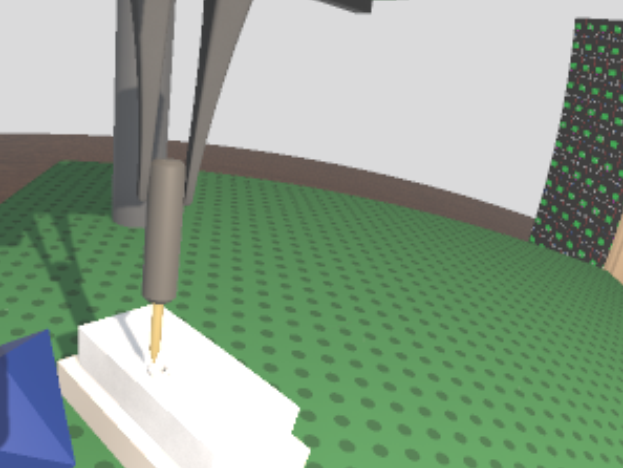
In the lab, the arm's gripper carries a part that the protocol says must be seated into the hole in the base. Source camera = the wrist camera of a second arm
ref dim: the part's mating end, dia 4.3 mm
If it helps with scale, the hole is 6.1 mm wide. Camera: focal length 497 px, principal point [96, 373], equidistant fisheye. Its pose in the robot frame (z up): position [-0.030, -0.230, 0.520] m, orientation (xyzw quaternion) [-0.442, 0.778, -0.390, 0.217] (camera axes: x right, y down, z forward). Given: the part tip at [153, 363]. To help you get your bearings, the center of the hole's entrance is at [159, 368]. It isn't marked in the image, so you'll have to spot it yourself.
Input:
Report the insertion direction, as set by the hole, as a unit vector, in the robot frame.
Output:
[0.00, 0.00, -1.00]

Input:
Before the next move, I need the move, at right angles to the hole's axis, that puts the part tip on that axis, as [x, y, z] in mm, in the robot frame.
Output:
[0.2, -3.4, 0.0]

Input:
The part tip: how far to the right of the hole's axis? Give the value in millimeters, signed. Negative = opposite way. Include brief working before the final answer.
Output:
Tip at [153, 363], hole at [159, 368]
Gap along the axis ≈ 3.6 mm
Pushed straight in, it lands at [152, 371]
Its miss has a component of 6.1 px left
Scale that way ≈ 2.5 px/mm
Offset = 6.1 / 2.5 = 2.4 mm
=> -2.4

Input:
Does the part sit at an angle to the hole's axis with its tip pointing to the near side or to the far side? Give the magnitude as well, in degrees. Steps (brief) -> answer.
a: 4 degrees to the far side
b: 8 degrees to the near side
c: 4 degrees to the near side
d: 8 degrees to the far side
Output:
Tip at [153, 363]
50 mm back along its center line: [162, 239]
If it were straight, that would be at [163, 245]
The difference has a component of 7.3 px to the far side
At about 1.04 px/mm, that's 7.3 / 1.04 = 7.0 mm
Its back end leans asin(7.0 / 50) = 8° that way, so its tip points to the near side
=> b

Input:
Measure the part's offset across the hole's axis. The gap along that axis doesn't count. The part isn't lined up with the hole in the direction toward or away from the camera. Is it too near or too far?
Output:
Too near

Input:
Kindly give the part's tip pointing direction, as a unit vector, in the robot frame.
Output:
[-0.11, 0.08, -0.99]
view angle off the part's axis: 63 degrees
